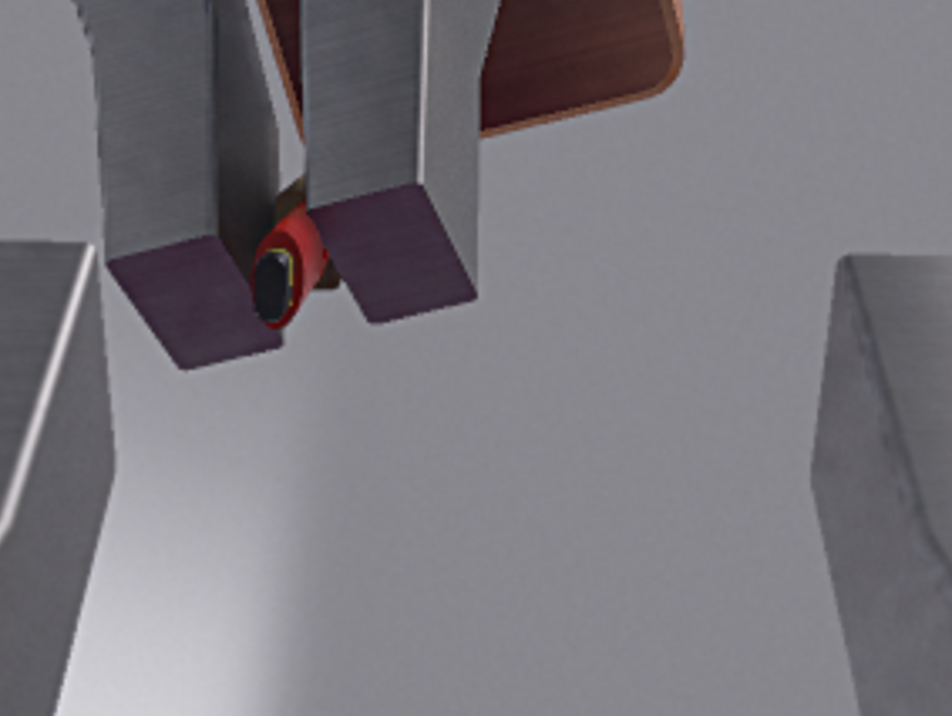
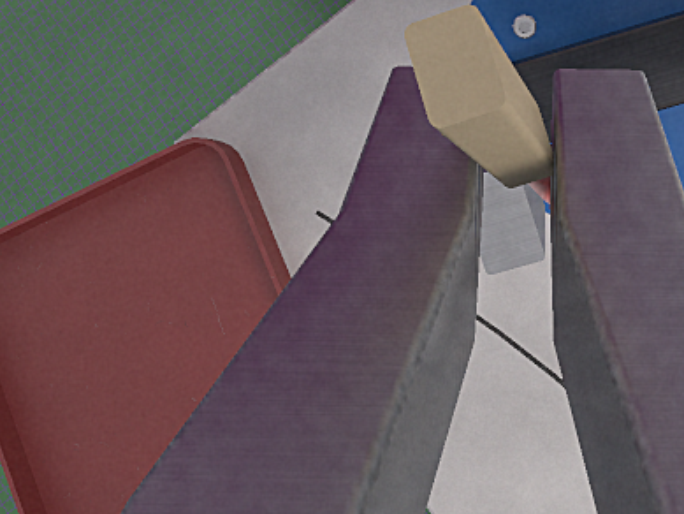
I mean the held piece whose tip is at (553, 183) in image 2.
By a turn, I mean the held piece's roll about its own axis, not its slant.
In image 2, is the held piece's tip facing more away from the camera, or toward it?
away
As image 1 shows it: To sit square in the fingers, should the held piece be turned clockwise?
no
